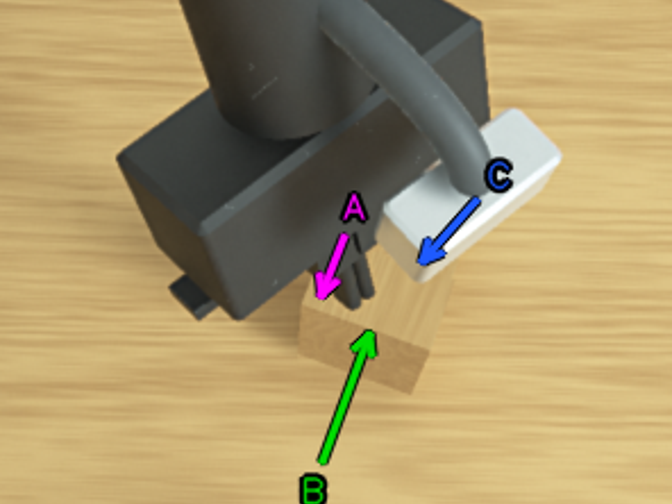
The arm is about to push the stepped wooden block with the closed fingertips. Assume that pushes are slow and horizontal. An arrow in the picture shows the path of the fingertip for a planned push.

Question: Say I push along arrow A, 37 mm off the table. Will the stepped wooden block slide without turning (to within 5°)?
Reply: No
